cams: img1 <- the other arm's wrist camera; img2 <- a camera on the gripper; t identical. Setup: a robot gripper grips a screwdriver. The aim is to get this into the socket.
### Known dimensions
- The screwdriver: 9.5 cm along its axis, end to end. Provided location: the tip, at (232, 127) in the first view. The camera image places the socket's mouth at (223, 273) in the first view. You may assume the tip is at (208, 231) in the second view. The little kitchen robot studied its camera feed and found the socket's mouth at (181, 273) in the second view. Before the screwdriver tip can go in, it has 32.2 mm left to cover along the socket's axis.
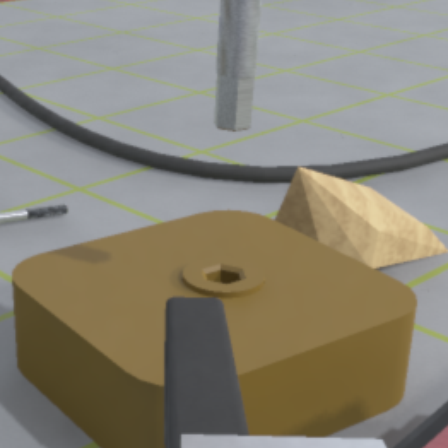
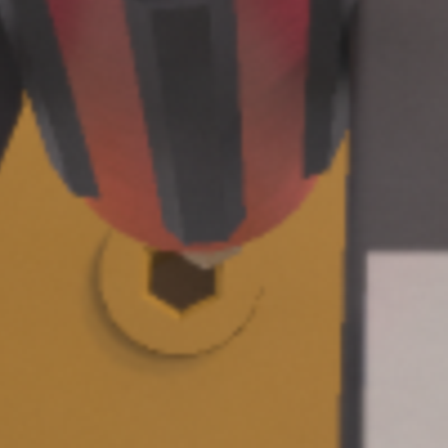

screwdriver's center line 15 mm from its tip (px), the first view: (237, 45)
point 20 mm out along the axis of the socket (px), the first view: (227, 181)
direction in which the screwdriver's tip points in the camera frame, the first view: [-0.03, 0.91, 0.42]
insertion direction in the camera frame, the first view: [0.00, 0.89, 0.45]
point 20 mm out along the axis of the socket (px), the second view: (175, 233)
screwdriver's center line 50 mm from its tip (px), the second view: (188, 50)
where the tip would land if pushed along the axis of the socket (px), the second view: (212, 296)
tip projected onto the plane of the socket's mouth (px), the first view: (225, 282)
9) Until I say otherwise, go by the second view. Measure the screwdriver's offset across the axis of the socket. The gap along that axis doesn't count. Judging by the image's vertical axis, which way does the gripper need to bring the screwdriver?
Up
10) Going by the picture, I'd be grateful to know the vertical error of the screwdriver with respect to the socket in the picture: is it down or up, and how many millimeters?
Down, 2.4 mm
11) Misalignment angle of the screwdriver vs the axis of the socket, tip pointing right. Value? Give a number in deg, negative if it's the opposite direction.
+1
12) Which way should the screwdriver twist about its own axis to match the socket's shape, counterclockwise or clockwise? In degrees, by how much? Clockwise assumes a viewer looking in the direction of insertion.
0°
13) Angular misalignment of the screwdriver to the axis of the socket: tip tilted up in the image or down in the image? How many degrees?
down, 2°
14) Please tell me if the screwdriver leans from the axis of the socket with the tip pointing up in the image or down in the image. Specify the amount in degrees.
down, 2°
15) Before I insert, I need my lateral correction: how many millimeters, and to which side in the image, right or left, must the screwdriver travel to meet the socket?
3.3 mm, left
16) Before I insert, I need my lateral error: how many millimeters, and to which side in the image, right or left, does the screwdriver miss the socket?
3.3 mm, right
